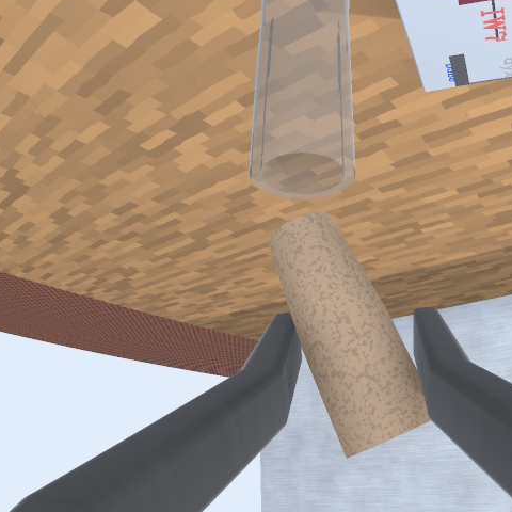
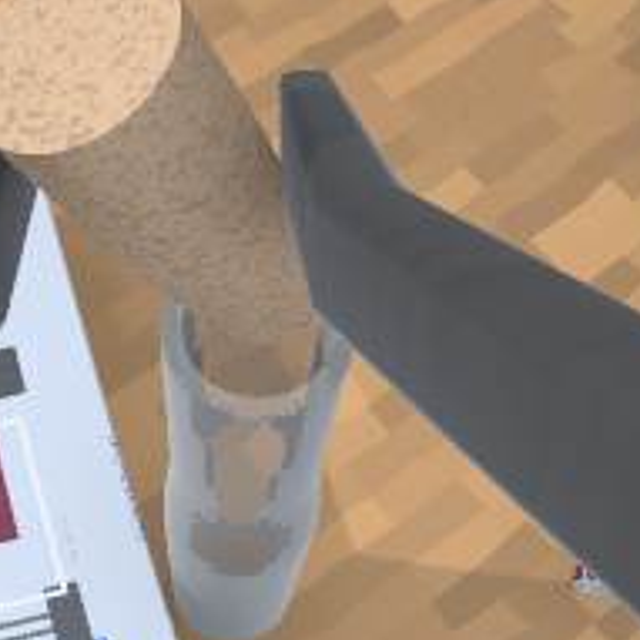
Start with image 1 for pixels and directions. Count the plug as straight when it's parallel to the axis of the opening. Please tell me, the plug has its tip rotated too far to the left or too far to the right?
Too far to the left.

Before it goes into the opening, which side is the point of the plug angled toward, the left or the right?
It's angled toward the left.

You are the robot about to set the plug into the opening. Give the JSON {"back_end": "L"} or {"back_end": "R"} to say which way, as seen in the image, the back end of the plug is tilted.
{"back_end": "R"}

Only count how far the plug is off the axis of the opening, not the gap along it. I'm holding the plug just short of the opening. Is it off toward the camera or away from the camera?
It's off toward the camera.

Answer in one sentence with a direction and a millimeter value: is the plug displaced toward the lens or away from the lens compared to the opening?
It is displaced 1.4 mm toward the lens.

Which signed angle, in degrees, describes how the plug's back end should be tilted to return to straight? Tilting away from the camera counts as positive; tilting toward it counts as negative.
+3°

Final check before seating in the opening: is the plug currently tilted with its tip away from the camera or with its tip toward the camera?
It is tilted with its tip 3° away from the camera.

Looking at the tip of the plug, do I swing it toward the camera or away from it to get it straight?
Toward
